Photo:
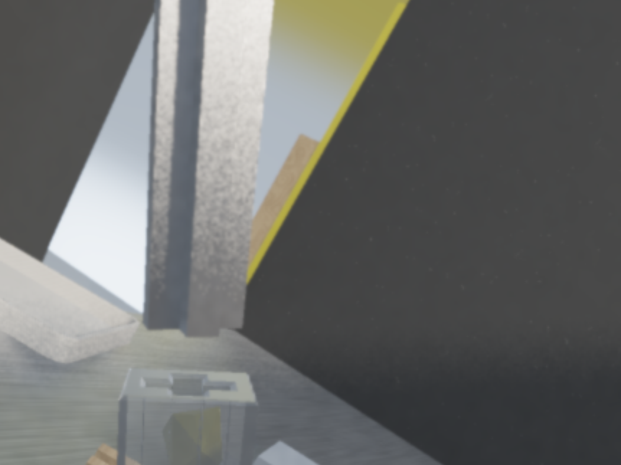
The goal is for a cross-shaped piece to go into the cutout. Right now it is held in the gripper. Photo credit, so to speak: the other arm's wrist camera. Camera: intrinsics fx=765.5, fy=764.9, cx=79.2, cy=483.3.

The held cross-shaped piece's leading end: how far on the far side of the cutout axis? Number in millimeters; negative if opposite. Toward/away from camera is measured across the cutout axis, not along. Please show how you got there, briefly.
Tip at (191, 325), cutout at (188, 384)
Gap along the axis ≈ 10.4 mm
Pushed straight in, it lands at (186, 403)
Its miss has a component of 19.6 px to the near side
Scale that way ≈ 1.75 px/mm
Offset = 19.6 / 1.75 = 11.2 mm
=> -11.2
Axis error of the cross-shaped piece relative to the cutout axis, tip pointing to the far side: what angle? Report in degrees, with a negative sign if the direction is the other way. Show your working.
If it were straight, the cross-shaped piece would be seen about 81° from end-on
It's seen about 77° from end-on
Its rear end leans 81 - 77 = 4° to the near side, so its tip points to the far side
=> +4
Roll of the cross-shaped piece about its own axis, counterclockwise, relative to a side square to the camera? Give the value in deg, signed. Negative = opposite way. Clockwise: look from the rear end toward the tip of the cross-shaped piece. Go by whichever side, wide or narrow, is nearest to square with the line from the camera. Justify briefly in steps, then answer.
Across its tip, its midline runs from (144, 326) to (237, 324)
Square to the camera, that would run from (144, 323) to (239, 327)
So it's rolled about 14° counterclockwise
=> +14
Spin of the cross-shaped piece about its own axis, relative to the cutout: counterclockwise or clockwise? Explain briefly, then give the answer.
Across its tip, its midline runs from (144, 326) to (237, 324)
Matched to the cutout, that would run from (144, 323) to (239, 327)
So it's rolled about 13° counterclockwise
=> counterclockwise
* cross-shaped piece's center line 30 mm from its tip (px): (208, 60)
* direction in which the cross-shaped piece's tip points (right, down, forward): [0.00, 0.91, 0.43]
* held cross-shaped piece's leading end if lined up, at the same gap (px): (192, 312)
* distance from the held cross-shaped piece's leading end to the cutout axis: 11.2 mm
